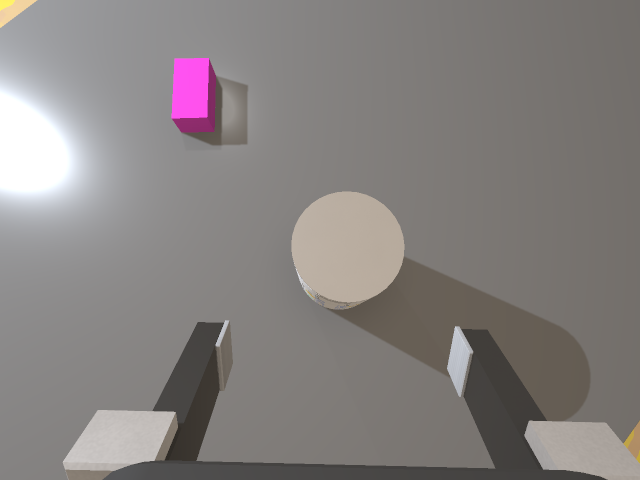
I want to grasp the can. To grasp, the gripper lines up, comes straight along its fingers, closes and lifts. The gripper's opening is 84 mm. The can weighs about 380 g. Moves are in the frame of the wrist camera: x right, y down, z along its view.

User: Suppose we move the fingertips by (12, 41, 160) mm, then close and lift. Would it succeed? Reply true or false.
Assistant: false

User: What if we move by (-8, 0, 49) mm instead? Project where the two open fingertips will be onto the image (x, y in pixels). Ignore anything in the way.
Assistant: (238, 316) and (403, 321)

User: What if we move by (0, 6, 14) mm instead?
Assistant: (239, 347) and (439, 353)

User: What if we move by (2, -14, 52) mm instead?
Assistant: (259, 288) and (421, 293)

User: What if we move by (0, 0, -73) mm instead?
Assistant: (147, 438) and (574, 449)
